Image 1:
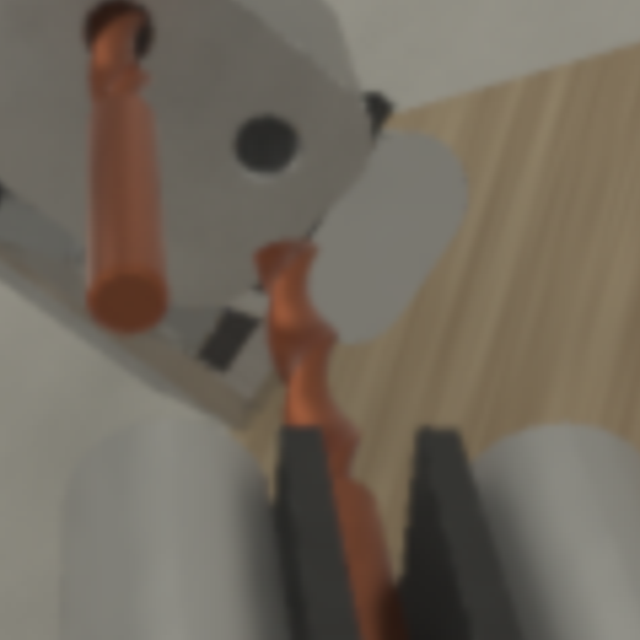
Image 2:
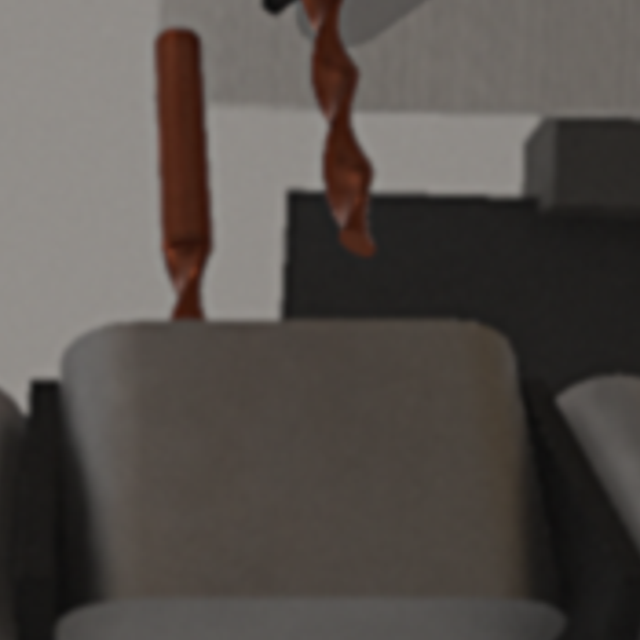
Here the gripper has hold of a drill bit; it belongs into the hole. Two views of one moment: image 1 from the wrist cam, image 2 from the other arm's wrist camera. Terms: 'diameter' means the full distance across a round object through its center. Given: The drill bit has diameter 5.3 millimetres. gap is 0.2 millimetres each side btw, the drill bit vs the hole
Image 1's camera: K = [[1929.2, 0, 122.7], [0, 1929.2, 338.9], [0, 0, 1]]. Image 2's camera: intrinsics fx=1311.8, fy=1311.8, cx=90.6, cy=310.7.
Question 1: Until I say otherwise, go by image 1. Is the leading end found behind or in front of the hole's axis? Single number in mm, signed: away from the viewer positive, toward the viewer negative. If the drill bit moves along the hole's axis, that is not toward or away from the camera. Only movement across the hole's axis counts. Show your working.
Image 1: leading end at (286, 252), hole at (266, 147)
Image 2: leading end at (357, 243), hole at (382, 422)
Let g be the gap along the axis, d the offset away from image 1's camera, and s the offset to the right in image 1
s ≈ 0.0 mm
In image 1 it looks 8.3 mm out along the axis: 0.42 g + 0.91 d = 8.3
In image 2 it looks 17.7 mm out along the axis: 0.89 g + 0.19 d - 0.42 s = 17.7
Solving: g = 19.9 mm, d = -0.1 mm
Final answer: -0.1
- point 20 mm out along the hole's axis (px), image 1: (286, 253)
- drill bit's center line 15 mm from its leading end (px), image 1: (305, 349)
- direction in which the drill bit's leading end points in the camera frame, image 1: [-0.02, -0.50, 0.86]
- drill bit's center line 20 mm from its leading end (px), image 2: (337, 90)
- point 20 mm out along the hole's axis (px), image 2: (358, 242)
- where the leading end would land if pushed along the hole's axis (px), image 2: (381, 423)
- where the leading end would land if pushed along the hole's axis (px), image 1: (266, 146)
